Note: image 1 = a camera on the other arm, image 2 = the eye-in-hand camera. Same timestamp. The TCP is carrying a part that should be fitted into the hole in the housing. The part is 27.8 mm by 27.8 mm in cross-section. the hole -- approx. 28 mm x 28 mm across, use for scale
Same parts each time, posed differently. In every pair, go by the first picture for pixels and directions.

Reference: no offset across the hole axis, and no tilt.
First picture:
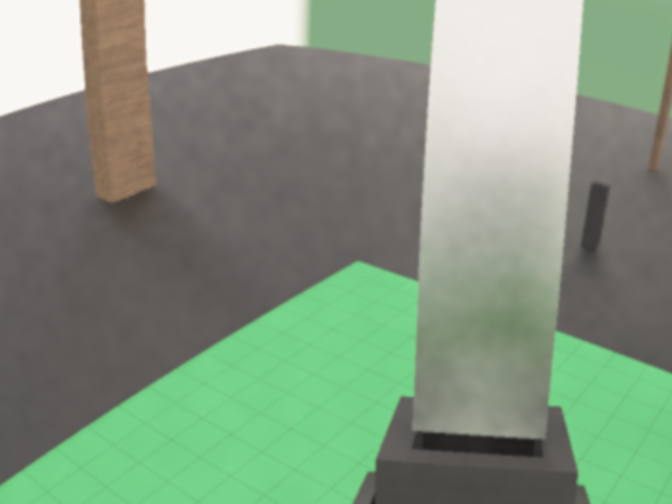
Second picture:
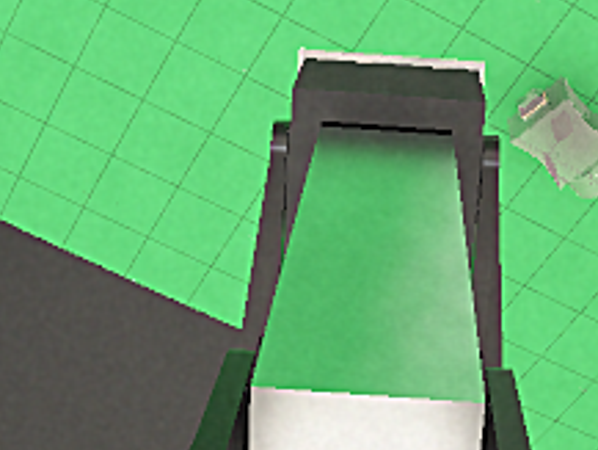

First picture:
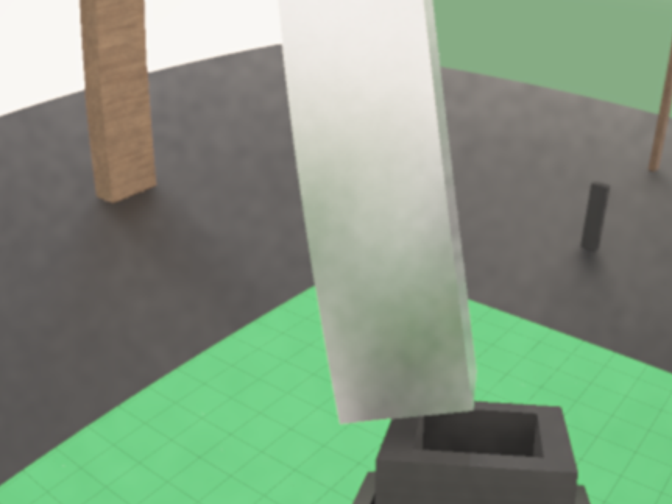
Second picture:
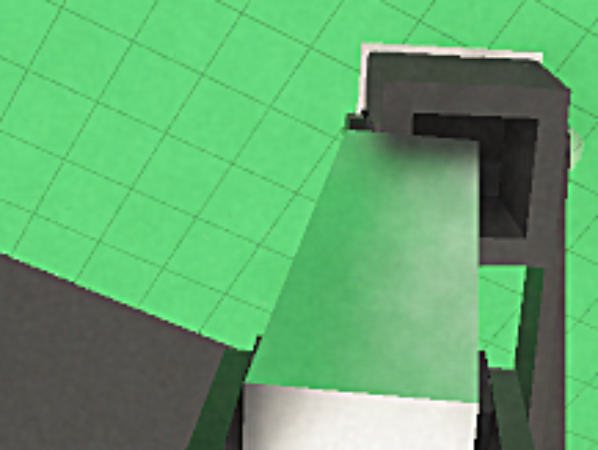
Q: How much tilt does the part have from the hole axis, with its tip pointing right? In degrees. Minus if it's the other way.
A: 10

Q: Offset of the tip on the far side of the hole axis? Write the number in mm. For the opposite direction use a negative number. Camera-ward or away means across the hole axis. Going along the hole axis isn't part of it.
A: -2.1

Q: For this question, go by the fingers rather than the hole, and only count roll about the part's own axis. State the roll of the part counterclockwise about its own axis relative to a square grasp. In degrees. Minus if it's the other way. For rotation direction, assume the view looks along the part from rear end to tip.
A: 0
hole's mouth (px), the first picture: (479, 429)

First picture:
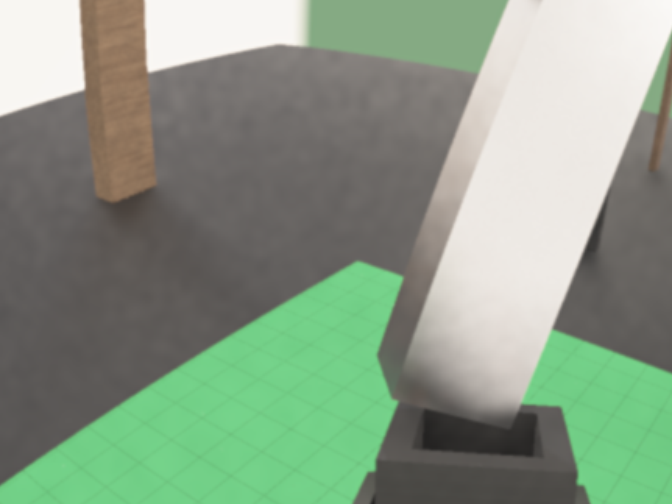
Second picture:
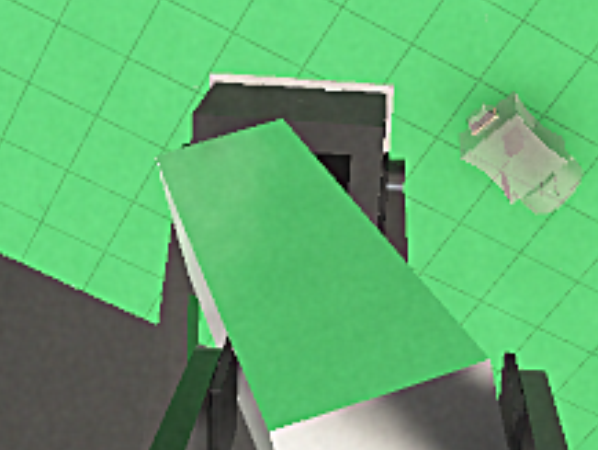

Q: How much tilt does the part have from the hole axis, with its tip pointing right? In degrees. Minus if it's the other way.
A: -17

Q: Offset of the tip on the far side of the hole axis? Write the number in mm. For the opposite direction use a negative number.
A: 5.1

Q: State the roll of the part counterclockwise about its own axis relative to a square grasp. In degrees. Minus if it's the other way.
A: 16
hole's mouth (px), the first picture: (479, 429)

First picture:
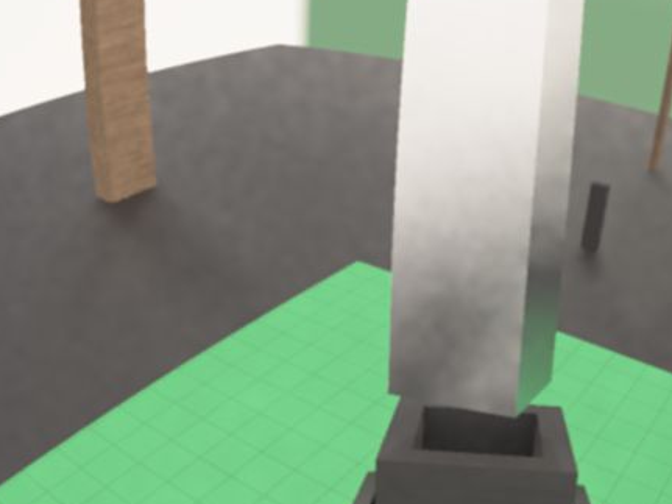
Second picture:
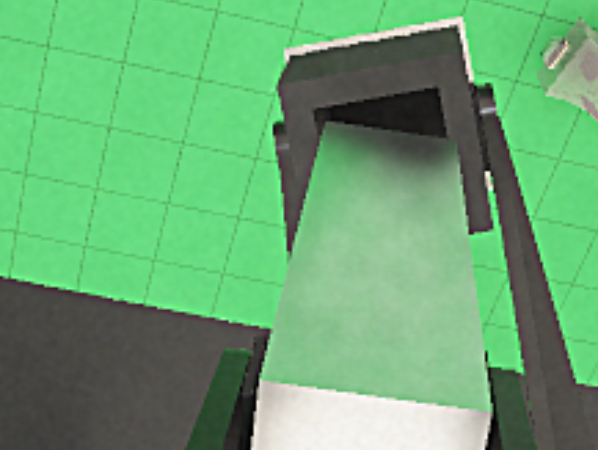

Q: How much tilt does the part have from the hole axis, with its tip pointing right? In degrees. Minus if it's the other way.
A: 0

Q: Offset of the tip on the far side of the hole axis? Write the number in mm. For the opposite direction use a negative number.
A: -4.1

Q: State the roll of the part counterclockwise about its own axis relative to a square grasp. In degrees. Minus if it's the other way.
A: -4
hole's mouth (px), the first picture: (479, 429)

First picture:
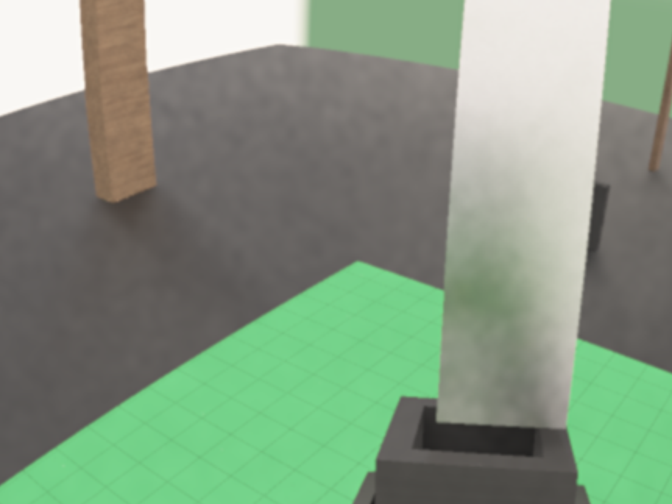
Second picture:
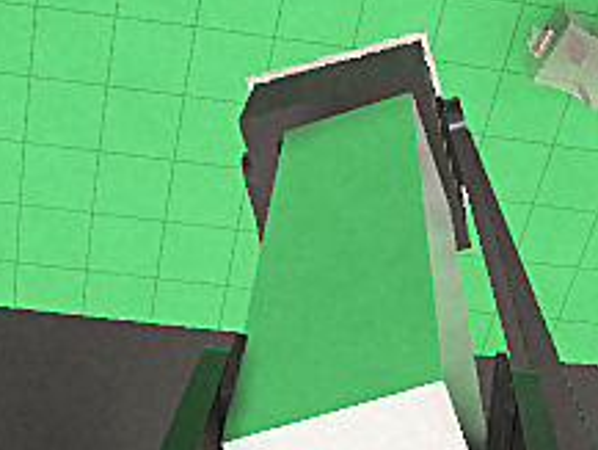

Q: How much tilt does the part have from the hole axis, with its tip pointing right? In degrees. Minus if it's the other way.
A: -1

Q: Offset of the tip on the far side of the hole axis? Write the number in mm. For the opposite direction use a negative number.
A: 4.1

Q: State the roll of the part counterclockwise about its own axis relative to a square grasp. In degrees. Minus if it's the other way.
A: 22
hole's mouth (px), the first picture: (479, 429)
